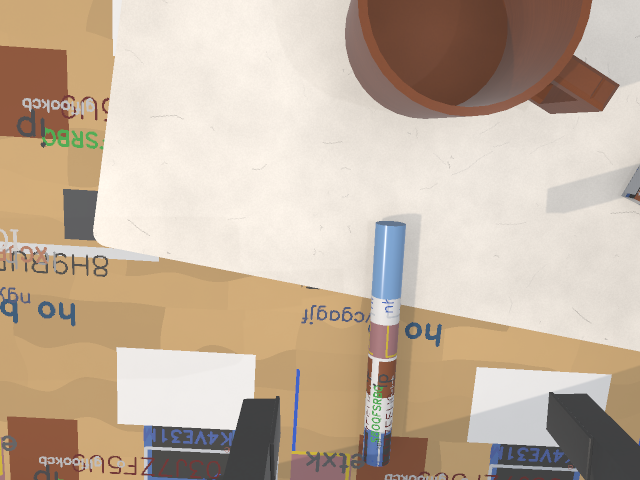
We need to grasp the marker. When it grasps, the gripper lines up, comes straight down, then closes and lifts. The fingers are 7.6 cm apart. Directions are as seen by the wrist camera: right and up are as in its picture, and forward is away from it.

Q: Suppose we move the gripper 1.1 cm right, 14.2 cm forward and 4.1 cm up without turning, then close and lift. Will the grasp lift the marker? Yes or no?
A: Yes

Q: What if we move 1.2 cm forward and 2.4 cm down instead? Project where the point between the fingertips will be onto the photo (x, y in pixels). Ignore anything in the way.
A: (407, 479)

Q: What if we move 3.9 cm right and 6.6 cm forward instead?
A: (483, 361)

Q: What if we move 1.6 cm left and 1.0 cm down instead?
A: (356, 449)

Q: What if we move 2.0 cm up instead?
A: (414, 342)

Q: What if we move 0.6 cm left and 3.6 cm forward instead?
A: (379, 380)

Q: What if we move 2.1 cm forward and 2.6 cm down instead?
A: (402, 471)

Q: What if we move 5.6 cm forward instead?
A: (389, 366)
